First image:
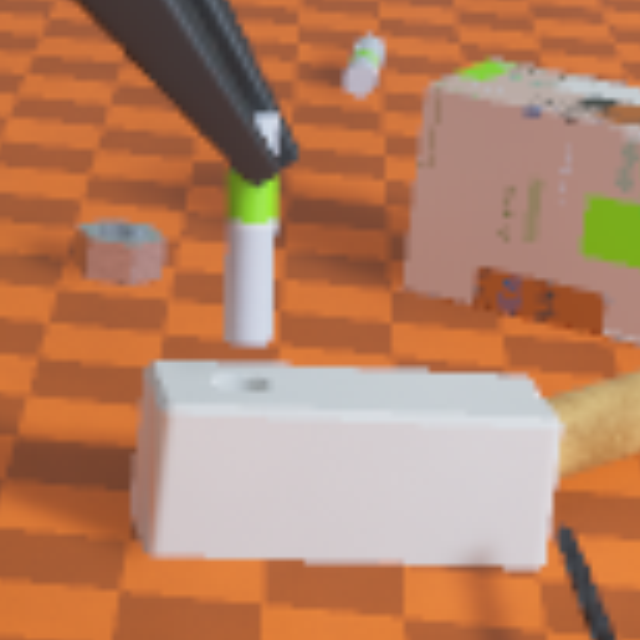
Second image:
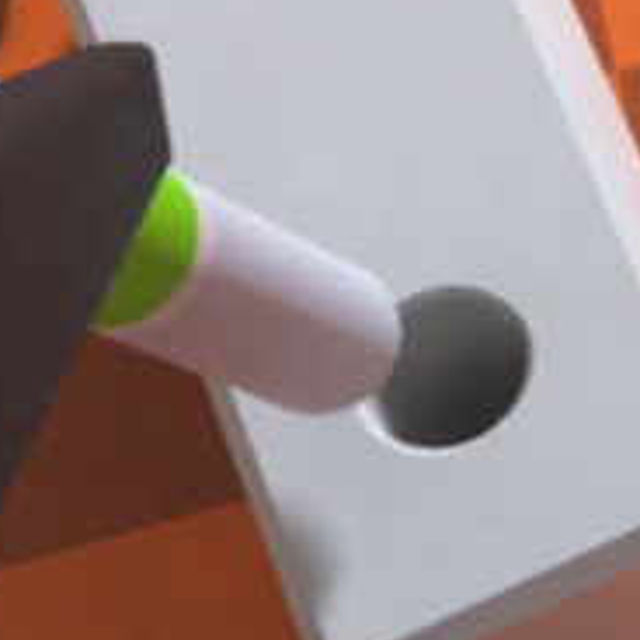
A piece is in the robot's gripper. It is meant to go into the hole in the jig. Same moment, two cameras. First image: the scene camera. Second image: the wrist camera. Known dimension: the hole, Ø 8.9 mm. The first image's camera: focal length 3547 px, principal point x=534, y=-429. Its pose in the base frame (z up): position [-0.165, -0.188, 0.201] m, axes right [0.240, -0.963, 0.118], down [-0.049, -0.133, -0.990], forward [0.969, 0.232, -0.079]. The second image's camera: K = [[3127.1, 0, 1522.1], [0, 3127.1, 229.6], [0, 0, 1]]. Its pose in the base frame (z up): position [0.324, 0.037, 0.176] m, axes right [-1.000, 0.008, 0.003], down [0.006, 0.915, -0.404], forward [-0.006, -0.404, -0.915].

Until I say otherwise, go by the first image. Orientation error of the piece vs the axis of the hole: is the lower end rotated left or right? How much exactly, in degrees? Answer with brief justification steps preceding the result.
Lower end at x=247, y=342
30 mm back along its center line: x=252, y=158
If it were straight, that would be at x=267, y=164
The difference has a component of 15.4 px left
At about 6.07 px/mm, that's 15.4 / 6.07 = 2.5 mm
Its top leans asin(2.5 / 30) = 5° that way, so its lower end points right
So: right, 5 deg
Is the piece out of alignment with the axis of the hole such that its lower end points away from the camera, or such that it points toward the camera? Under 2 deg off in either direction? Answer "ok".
toward
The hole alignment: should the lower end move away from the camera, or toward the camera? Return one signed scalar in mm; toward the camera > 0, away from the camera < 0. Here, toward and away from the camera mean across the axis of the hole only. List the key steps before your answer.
The first image: lower end at x=247, y=342, hole at x=240, y=383
The second image: lower end at x=335, y=344, hole at x=442, y=369
Let g be the gap along the axis, d the offset away from the first image's camera, and s the offset to the right in the first image
s ≈ 0.2 mm
In the first image it looks 6.6 mm out along the axis: 0.95 g + 0.31 d = 6.6
In the second image it looks -3.2 mm across the axis (right is positive): -0.9 d + 0.44 s = -3.2
Solving: g = 5.8 mm, d = 3.7 mm
So: +3.7
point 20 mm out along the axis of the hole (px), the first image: x=254, y=264
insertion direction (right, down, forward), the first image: [-0.12, 0.99, 0.08]
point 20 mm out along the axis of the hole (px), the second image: x=312, y=218
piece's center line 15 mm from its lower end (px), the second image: x=174, y=270
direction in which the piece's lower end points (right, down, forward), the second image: [0.15, 0.27, 0.95]
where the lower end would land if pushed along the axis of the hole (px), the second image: x=372, y=384
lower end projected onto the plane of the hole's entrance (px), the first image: x=243, y=376
